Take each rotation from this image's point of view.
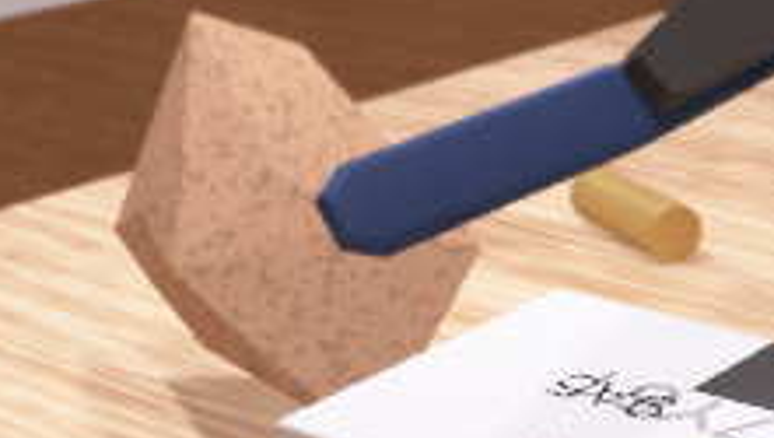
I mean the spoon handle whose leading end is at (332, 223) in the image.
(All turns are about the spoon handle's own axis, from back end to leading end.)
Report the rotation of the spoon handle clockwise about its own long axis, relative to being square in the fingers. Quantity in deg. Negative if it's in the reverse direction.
7
